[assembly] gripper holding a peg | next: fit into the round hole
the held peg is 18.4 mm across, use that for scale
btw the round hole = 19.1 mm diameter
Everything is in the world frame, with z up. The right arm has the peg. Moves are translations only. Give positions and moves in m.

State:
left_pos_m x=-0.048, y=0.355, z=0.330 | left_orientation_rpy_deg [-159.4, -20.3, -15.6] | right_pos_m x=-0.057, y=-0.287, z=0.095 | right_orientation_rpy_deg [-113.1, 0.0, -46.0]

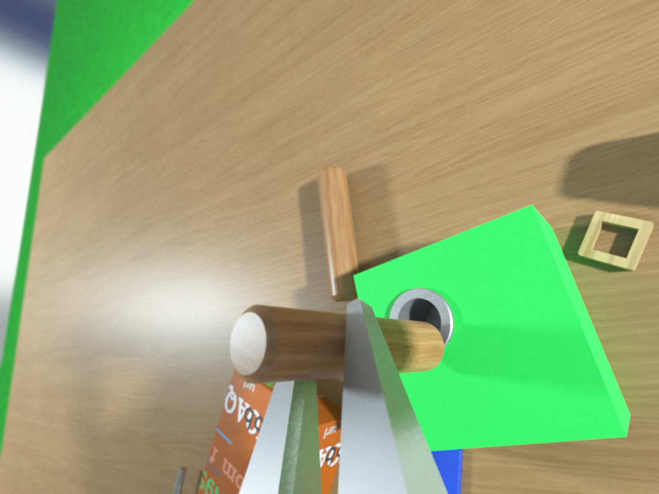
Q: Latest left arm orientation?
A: [-159.4, -20.3, -15.6]
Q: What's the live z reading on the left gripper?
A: 0.330
